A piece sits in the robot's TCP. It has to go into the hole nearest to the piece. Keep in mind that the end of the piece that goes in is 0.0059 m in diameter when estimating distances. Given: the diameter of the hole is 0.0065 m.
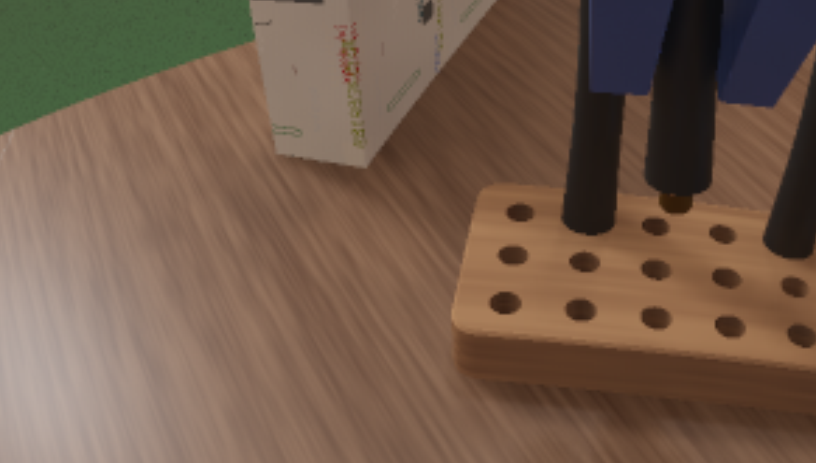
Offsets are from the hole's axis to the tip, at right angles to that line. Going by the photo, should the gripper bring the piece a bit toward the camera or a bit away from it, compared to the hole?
A bit toward the camera, 2 mm.
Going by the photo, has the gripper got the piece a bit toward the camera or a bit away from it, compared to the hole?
A bit away from the camera, 2 mm.
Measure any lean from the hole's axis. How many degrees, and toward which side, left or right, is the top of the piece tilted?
4.3 degrees, left
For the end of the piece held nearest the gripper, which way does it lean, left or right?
left
